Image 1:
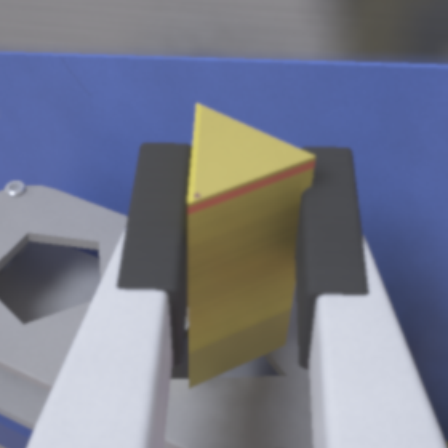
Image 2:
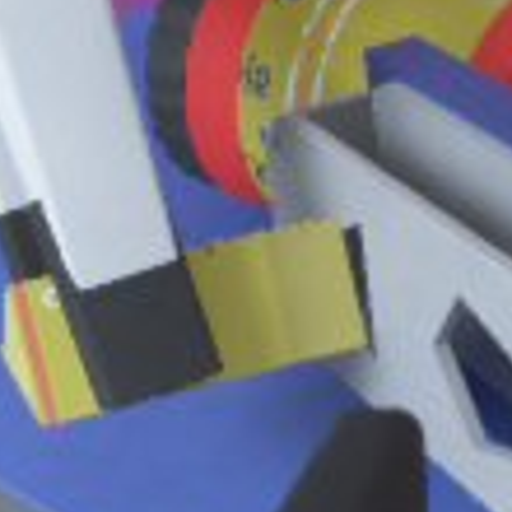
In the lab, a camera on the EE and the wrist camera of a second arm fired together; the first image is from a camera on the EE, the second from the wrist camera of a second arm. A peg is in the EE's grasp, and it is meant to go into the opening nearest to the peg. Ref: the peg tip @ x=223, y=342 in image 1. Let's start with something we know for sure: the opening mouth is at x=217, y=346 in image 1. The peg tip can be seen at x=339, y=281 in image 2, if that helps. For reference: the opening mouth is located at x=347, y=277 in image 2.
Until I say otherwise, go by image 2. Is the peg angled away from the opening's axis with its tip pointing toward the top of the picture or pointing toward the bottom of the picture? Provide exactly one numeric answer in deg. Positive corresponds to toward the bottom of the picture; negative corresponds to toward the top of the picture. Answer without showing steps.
6
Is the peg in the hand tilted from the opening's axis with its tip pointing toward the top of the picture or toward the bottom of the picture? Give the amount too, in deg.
6° down
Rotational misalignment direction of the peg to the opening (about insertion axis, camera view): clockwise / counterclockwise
counterclockwise
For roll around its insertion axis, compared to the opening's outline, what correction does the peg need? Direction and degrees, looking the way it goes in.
Clockwise 26°
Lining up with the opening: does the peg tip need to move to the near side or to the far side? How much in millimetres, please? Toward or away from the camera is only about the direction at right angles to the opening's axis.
1 mm to the near side
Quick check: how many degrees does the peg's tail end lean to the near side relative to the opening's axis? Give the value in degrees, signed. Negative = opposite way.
-1
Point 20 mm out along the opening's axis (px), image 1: x=217, y=281
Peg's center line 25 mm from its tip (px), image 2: x=199, y=313
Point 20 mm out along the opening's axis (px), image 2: x=240, y=315
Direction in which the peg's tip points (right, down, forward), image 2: [0.87, -0.25, 0.43]
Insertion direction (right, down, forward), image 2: [0.83, -0.34, 0.44]
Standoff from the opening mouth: 1 mm
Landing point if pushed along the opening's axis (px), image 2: x=344, y=279
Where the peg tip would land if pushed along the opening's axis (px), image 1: x=223, y=345
